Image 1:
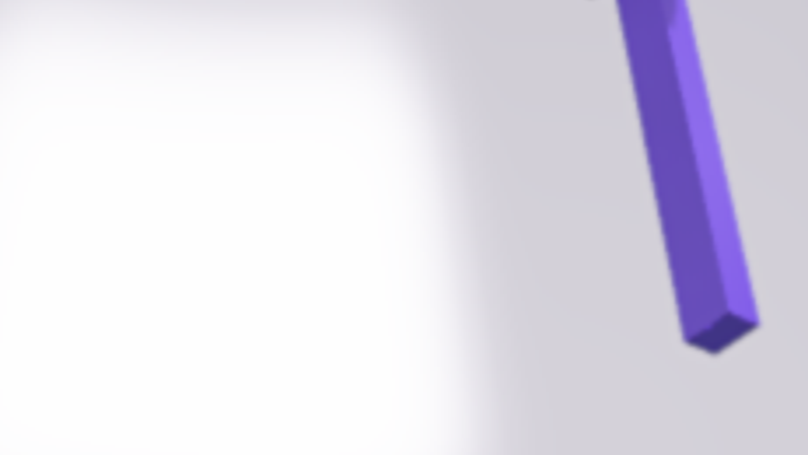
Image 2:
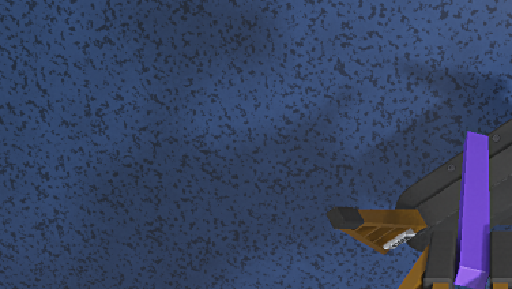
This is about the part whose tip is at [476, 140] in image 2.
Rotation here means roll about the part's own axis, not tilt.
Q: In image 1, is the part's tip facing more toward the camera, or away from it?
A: toward
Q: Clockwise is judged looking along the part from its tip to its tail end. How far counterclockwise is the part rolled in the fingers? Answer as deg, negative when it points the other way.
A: +16.0
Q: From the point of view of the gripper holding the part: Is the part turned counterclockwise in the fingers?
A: no
